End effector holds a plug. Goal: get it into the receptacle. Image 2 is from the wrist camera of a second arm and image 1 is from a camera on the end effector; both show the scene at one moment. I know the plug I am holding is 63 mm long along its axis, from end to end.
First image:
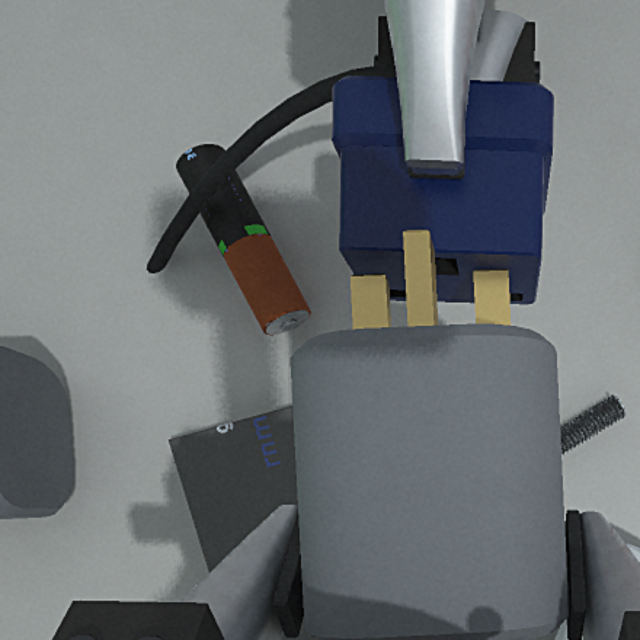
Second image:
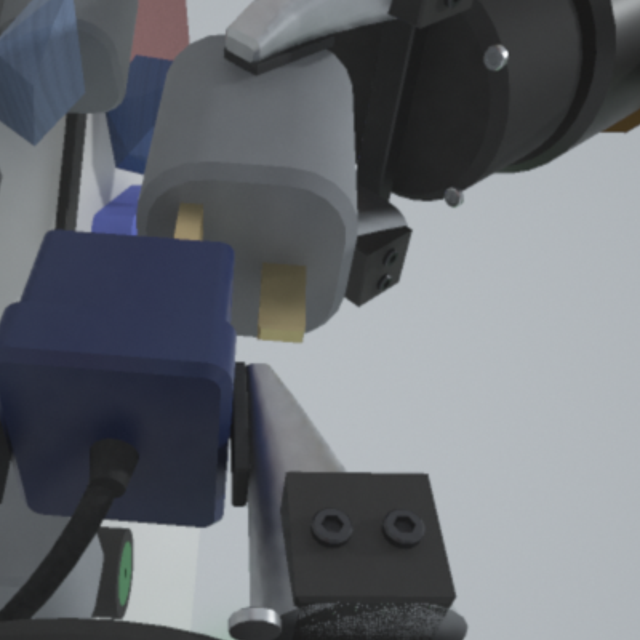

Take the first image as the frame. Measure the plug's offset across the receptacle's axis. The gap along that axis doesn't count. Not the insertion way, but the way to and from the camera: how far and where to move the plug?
15.8 mm farther from the camera
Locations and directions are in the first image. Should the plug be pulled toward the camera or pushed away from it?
pushed
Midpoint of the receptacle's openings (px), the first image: (446, 280)
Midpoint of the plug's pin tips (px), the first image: (424, 255)
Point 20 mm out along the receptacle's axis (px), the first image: (444, 385)
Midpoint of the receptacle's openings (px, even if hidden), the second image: (143, 319)
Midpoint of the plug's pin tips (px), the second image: (237, 332)
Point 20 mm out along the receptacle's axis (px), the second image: (158, 247)
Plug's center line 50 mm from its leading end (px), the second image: (253, 158)
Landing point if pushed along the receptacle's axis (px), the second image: (236, 336)
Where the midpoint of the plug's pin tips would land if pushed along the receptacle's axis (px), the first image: (424, 248)
